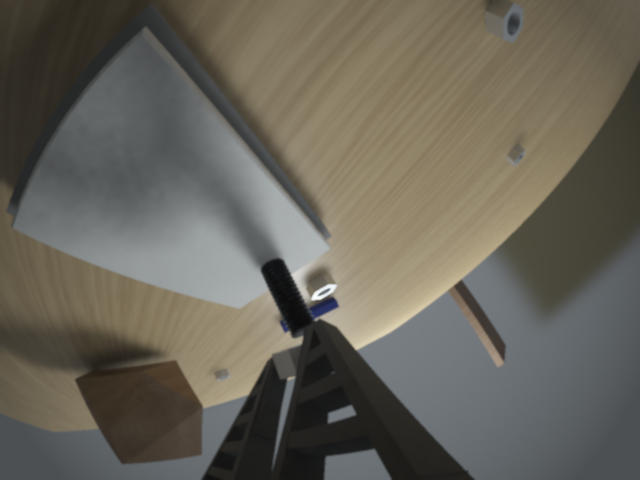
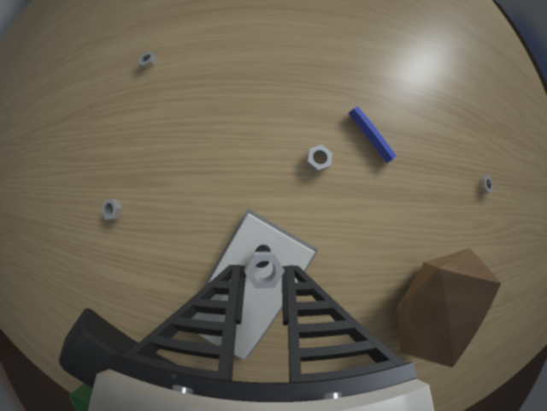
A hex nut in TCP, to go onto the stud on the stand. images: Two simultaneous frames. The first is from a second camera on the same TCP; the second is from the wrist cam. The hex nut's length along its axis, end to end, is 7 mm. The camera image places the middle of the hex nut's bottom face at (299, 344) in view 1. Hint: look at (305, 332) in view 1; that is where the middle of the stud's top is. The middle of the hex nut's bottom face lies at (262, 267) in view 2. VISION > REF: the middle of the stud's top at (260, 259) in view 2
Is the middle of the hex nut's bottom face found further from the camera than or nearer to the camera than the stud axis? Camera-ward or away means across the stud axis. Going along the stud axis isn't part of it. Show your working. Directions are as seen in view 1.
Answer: Leading end at (299, 344), stud at (305, 332)
Gap along the axis ≈ 2.6 mm
Pushed straight on, it lands at (294, 335)
Its miss has a component of 1.1 px nearer to the camera
Scale that way ≈ 0.78 px/mm
Offset = 1.1 / 0.78 = 1.4 mm
Final answer: nearer

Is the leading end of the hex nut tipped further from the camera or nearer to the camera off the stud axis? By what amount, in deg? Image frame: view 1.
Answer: nearer, 8°

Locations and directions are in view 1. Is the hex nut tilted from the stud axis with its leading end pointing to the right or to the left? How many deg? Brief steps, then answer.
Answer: Leading end at (299, 344)
10 mm back along its center line: (313, 381)
If it were straight, that would be at (317, 379)
The difference has a component of 5.1 px to the left
At about 4.04 px/mm, that's 5.1 / 4.04 = 1.3 mm
Its rear end leans asin(1.3 / 10) = 7° that way, so its leading end points to the right
Final answer: right, 7°

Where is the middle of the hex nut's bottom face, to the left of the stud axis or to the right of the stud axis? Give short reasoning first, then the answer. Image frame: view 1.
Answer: Leading end at (299, 344), stud at (305, 332)
Gap along the axis ≈ 2.6 mm
Pushed straight on, it lands at (294, 335)
Its miss has a component of 11.3 px to the left
Scale that way ≈ 3.87 px/mm
Offset = 11.3 / 3.87 = 2.9 mm
Final answer: left
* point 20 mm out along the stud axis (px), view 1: (342, 399)
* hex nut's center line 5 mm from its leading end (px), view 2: (264, 270)
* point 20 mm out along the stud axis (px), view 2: (256, 269)
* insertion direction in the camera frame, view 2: [0.00, 0.07, 1.00]
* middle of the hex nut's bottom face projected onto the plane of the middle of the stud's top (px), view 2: (262, 266)
